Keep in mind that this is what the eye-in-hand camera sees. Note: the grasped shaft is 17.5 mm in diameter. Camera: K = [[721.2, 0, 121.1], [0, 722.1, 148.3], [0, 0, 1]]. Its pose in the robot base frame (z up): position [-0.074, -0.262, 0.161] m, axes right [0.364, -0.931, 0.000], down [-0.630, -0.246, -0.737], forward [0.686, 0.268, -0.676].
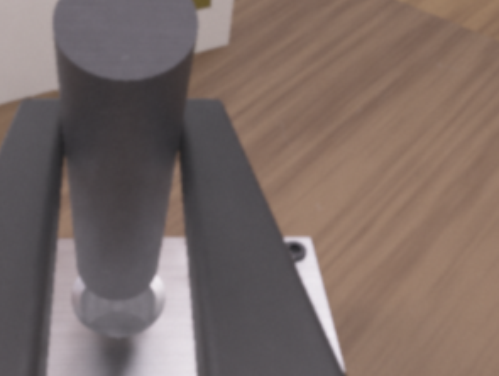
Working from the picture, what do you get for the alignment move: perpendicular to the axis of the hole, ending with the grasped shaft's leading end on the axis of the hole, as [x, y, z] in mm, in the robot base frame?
[2.1, 0.7, 0.0]

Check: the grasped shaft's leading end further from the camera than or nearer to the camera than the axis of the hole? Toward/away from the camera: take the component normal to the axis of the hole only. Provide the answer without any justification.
Nearer

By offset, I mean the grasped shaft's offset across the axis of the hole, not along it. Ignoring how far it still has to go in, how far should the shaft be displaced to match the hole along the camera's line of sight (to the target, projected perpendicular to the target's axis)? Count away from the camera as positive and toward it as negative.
+2.3 mm

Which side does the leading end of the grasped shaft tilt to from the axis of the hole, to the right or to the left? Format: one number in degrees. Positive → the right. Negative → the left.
-1

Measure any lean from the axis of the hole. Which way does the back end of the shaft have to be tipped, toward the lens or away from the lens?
Away from the lens

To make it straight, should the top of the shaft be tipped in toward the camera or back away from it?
It should be tipped 17 degrees back away from the camera.

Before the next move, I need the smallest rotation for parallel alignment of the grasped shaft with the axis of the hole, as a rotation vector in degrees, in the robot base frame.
[-7, 15, 0]

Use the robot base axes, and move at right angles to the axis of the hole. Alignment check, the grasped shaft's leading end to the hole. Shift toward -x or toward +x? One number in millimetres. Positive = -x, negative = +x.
-2.1

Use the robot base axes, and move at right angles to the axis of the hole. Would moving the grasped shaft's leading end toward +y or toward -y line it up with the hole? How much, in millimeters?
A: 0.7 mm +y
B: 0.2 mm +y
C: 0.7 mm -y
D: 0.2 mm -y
A

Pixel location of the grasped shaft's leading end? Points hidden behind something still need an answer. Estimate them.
(117, 260)

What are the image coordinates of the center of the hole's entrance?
(118, 296)

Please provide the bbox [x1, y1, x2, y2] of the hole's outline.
[79, 265, 156, 329]

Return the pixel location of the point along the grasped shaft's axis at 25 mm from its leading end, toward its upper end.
(119, 209)

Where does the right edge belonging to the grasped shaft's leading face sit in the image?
(158, 260)

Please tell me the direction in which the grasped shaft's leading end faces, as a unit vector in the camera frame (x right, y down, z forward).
[-0.02, 0.51, 0.86]

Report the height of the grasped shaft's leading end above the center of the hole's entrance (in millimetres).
15.6 mm

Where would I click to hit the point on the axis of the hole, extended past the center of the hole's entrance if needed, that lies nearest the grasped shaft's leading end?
(118, 252)

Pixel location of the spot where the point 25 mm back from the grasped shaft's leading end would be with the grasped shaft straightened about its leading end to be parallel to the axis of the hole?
(116, 176)

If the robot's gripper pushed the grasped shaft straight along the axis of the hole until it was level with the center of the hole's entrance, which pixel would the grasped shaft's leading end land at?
(117, 304)
